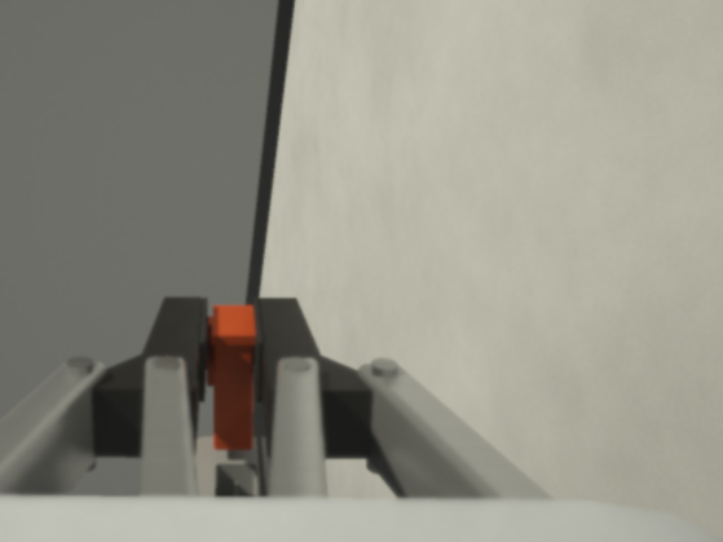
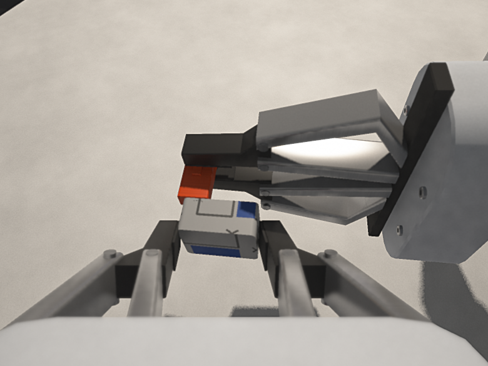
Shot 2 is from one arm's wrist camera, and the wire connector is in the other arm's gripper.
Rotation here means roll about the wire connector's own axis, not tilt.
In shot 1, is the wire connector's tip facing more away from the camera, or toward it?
away
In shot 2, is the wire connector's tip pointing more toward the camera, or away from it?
toward
